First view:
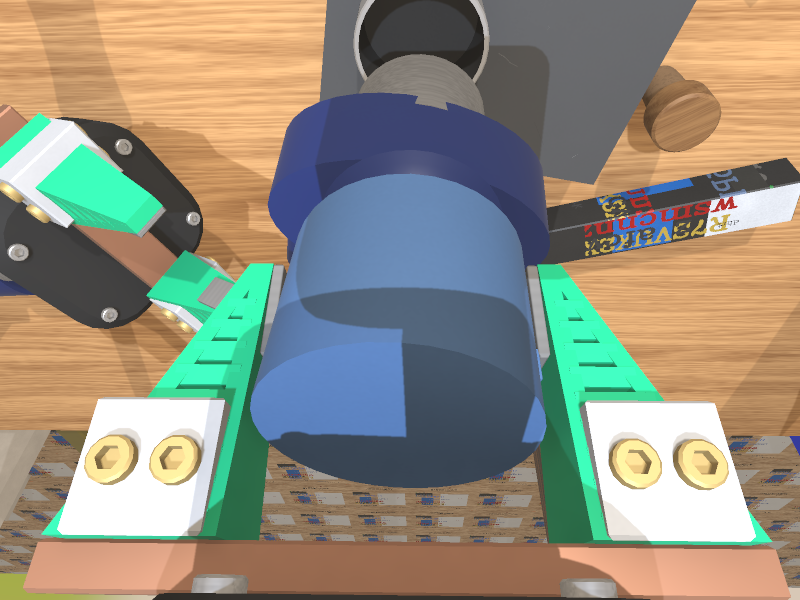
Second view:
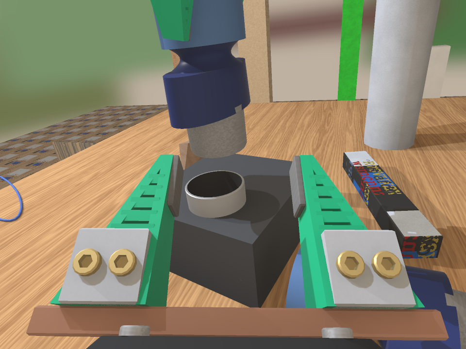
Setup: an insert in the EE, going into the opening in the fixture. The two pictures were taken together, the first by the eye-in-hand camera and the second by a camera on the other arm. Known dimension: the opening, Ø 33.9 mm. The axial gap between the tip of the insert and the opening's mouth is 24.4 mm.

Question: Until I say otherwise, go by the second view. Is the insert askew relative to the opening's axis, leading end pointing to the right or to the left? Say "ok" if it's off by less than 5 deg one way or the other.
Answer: ok
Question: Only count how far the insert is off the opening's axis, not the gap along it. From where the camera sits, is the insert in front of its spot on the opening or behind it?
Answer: in front
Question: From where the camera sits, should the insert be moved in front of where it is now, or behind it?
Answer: behind
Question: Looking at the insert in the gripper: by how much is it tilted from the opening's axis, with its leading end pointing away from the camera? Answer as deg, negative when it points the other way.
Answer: 2
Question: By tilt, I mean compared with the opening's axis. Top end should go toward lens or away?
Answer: away
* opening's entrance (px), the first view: (421, 48)
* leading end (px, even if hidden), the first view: (419, 116)
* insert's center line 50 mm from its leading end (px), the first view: (409, 255)
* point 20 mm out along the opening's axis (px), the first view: (421, 82)
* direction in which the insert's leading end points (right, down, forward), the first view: [0.06, -0.74, 0.66]
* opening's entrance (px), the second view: (214, 183)
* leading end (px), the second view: (219, 146)
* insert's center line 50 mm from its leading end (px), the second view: (205, 51)
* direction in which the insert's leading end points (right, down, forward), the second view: [0.11, 0.88, 0.47]
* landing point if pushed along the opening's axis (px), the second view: (224, 184)
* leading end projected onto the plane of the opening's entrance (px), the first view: (418, 72)
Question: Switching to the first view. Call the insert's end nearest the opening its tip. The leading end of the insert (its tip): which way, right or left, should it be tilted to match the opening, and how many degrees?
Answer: Left, 2°
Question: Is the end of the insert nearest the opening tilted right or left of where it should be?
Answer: right
